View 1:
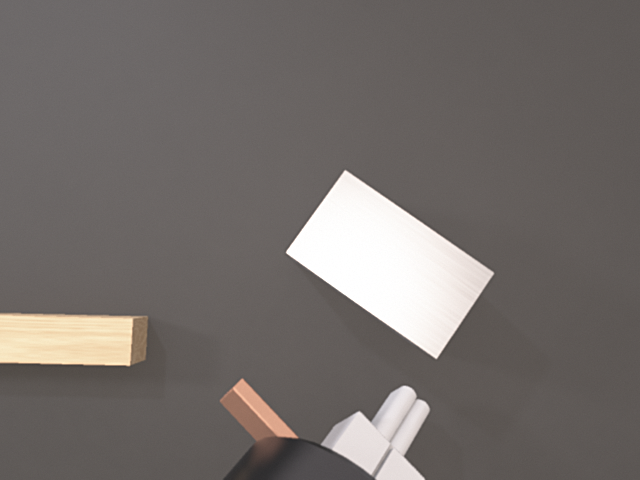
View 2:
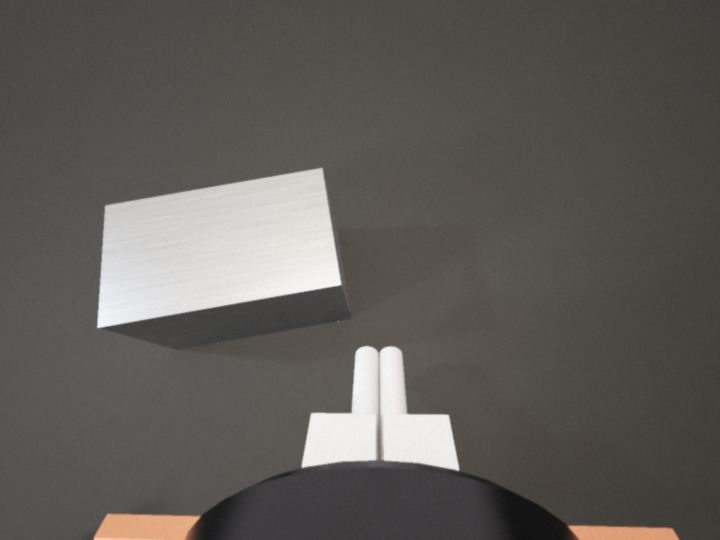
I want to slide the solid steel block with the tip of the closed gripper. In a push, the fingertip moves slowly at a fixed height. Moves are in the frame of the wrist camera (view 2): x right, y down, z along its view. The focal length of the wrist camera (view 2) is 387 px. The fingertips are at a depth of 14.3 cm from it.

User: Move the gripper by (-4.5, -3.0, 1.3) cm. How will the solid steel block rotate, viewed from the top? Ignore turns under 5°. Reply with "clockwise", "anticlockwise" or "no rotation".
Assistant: anticlockwise

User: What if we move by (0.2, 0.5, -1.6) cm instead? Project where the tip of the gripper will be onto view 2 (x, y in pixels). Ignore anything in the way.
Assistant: (388, 387)

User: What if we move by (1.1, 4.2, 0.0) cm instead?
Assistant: (407, 472)

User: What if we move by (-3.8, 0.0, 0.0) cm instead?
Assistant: (276, 360)
